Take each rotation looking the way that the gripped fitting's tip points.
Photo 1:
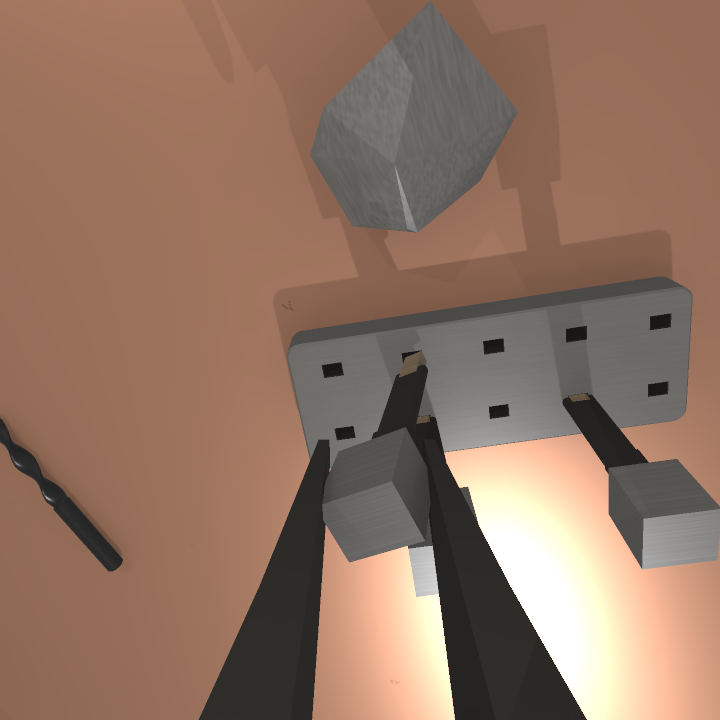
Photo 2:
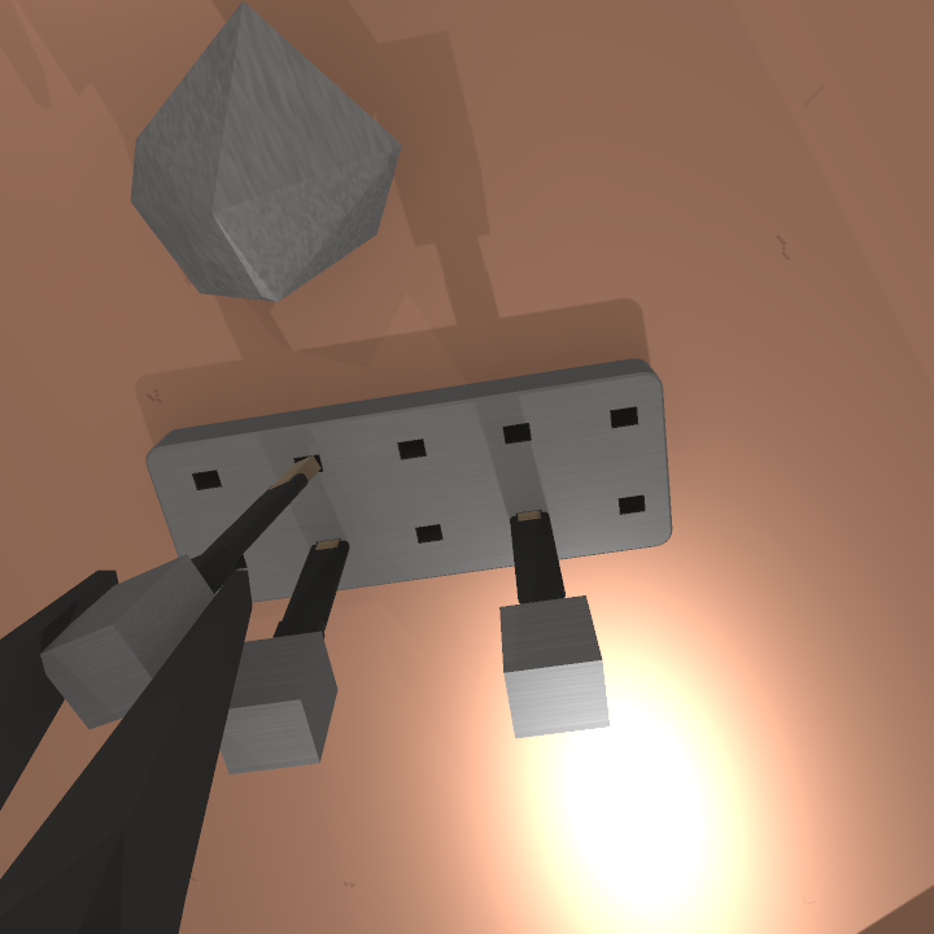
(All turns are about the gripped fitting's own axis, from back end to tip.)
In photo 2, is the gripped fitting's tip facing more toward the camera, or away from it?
Away
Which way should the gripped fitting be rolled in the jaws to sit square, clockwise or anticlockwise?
Clockwise
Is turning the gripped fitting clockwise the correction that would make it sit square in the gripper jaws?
Yes
